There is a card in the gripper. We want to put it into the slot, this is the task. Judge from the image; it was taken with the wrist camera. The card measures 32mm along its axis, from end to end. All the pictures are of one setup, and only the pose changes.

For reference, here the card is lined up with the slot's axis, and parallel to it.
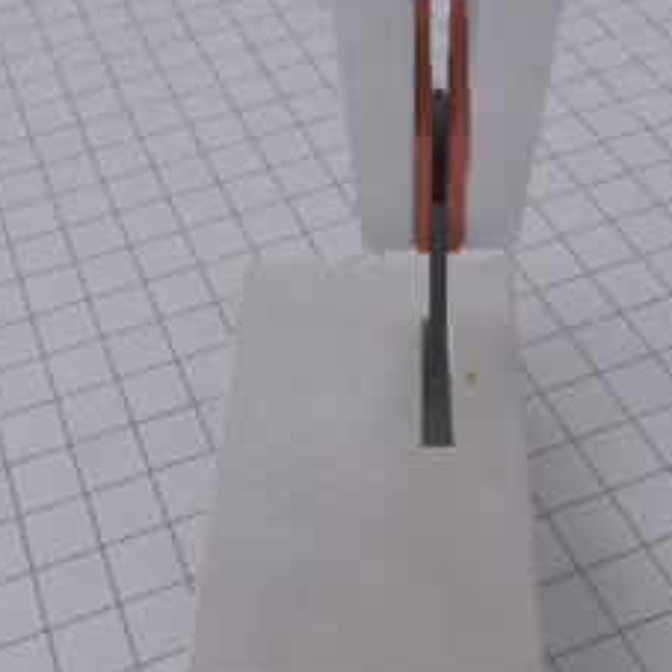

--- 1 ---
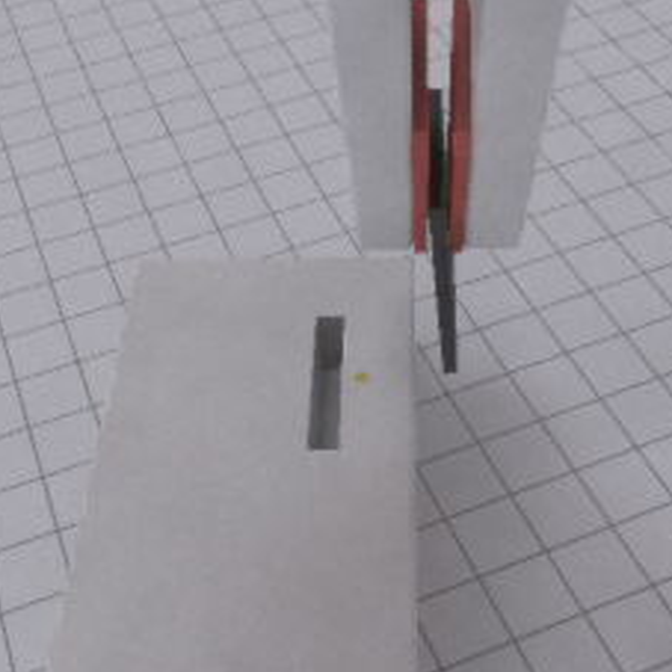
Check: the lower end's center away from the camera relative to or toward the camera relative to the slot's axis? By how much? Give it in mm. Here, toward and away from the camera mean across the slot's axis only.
away, 5 mm

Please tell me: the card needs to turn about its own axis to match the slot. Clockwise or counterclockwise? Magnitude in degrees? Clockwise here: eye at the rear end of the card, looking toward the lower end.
0°

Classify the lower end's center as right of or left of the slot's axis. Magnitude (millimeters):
right, 18 mm
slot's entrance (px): [326, 378]
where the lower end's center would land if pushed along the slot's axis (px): [448, 348]

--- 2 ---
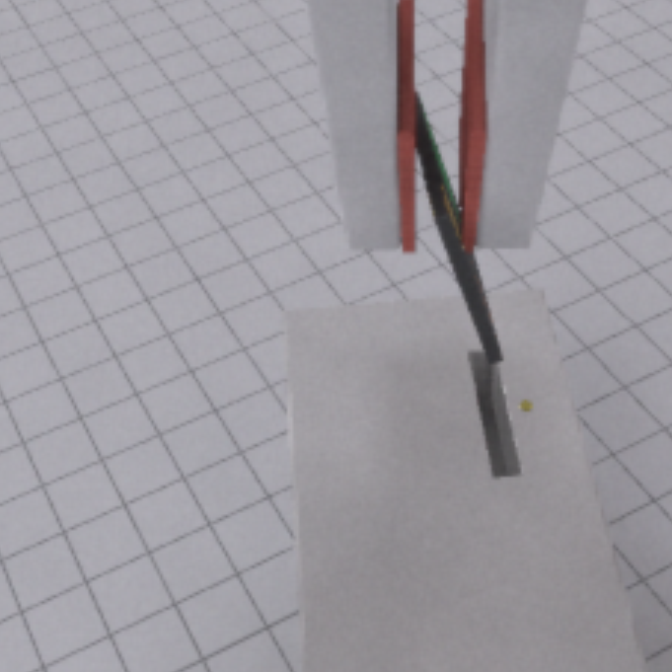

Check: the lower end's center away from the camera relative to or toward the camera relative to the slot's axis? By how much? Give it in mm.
0 mm

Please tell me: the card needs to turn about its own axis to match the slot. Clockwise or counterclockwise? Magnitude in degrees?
clockwise, 2°

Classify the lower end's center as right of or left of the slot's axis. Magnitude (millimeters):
left, 3 mm
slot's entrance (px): [493, 409]
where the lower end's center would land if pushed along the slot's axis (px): [475, 406]
